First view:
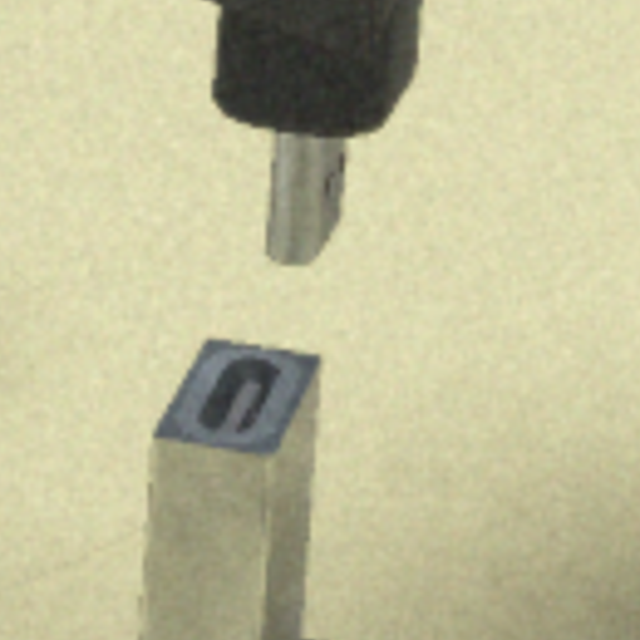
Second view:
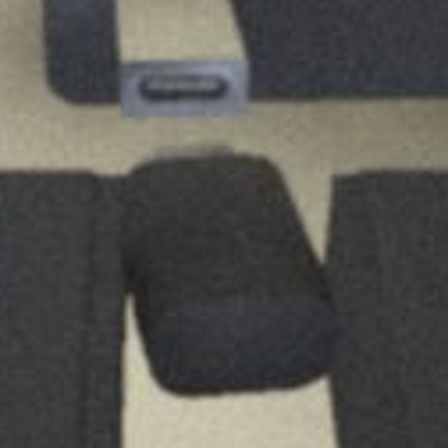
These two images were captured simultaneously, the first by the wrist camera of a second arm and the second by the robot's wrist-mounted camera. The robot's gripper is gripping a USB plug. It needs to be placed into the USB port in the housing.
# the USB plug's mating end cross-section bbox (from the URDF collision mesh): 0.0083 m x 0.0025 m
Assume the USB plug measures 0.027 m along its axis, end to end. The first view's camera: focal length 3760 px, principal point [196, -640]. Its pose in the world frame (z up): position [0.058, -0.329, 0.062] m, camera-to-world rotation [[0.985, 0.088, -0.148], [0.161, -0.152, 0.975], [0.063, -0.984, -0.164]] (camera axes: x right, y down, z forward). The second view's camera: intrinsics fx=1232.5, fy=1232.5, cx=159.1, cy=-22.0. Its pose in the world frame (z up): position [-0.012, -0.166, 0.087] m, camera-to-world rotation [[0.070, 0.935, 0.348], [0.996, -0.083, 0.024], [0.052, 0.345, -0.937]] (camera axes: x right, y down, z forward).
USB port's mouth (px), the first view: [239, 395]
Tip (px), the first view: [303, 239]
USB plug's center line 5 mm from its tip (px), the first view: [311, 136]
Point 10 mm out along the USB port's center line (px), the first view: [253, 196]
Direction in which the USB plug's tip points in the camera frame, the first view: [-0.08, 0.99, 0.10]
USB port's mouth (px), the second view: [184, 88]
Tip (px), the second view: [187, 156]
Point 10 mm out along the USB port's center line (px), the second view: [192, 139]
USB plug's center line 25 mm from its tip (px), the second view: [239, 332]
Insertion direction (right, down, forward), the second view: [-0.05, -0.35, 0.94]
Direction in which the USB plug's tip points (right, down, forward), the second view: [-0.12, -0.34, 0.93]
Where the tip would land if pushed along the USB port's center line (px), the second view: [181, 113]
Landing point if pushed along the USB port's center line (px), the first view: [291, 405]
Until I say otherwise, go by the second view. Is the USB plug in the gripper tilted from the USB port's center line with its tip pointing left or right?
Left
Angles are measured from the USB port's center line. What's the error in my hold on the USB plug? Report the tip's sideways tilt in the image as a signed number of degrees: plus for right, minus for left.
-4°
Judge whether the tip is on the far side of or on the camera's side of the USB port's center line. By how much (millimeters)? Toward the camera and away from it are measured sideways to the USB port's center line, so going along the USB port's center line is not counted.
Far side, 3 mm
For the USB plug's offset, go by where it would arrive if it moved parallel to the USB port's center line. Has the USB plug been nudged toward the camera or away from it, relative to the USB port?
Away from it
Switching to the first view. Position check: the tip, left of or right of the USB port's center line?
Right
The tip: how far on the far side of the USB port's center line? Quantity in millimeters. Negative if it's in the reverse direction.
-1
